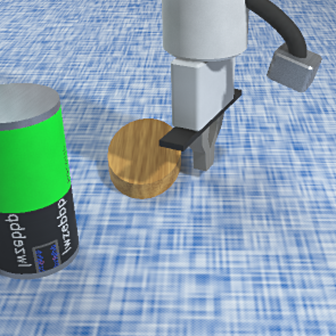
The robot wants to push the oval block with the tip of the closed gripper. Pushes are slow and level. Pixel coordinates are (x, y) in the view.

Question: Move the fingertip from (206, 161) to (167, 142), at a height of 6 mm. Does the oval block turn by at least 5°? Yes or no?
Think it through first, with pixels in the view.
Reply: In the view, it goes mostly left.
The center of mass is at (145, 154).
The push's line passes above the center of mass.
Pushing left, above the center of mass, turns it counterclockwise.
Answer: Yes
